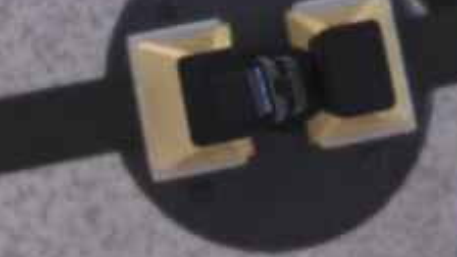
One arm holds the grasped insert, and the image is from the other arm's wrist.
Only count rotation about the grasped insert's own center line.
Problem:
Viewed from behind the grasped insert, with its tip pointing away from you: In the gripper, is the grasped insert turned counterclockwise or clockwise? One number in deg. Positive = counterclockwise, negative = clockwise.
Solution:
-4
